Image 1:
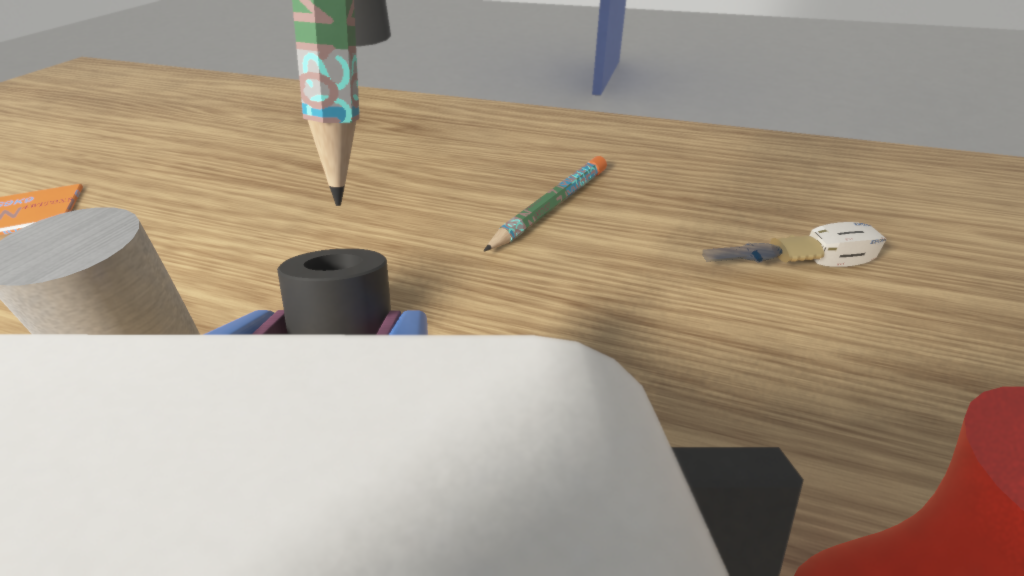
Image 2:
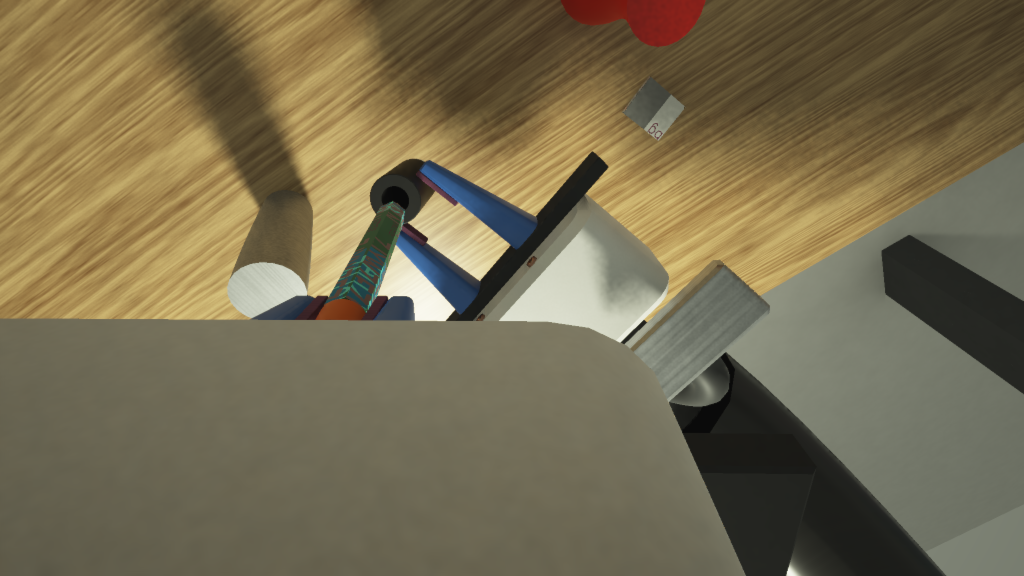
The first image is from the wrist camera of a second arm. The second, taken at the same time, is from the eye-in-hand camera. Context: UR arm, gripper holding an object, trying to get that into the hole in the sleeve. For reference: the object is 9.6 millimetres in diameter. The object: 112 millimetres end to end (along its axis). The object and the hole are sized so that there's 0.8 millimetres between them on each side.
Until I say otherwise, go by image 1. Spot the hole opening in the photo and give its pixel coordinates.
(333, 261)
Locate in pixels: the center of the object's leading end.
(338, 205)
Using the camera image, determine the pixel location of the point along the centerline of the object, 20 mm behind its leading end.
(330, 93)
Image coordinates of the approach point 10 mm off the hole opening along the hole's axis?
(327, 212)
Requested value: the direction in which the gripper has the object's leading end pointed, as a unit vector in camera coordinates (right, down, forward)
[-0.08, 0.90, 0.43]
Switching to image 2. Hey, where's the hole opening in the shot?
(395, 199)
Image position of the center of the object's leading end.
(397, 204)
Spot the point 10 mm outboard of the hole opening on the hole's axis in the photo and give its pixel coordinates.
(389, 205)
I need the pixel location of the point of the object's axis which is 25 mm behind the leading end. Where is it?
(389, 221)
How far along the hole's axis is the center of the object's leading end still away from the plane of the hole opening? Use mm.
11.9 mm
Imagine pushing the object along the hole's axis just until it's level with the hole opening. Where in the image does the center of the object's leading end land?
(403, 197)
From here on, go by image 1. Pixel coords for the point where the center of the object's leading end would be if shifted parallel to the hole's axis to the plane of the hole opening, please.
(345, 265)
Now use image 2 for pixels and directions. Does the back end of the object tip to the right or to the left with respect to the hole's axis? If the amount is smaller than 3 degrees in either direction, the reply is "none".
right
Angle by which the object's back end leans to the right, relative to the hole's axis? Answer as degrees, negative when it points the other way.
7
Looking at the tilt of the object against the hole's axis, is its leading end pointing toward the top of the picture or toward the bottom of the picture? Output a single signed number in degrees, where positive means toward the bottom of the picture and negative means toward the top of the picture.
0
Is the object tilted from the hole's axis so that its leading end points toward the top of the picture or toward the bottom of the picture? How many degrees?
0 degrees
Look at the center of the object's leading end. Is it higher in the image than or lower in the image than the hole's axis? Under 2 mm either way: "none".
none
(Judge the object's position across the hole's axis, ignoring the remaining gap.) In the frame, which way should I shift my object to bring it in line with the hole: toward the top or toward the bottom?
bottom
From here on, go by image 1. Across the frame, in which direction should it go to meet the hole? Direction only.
left
